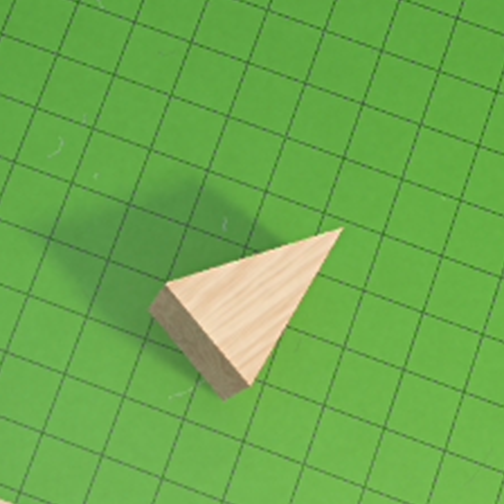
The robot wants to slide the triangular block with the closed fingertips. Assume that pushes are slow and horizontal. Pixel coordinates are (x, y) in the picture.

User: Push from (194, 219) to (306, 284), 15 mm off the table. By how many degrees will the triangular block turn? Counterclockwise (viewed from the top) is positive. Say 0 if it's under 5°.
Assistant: -25
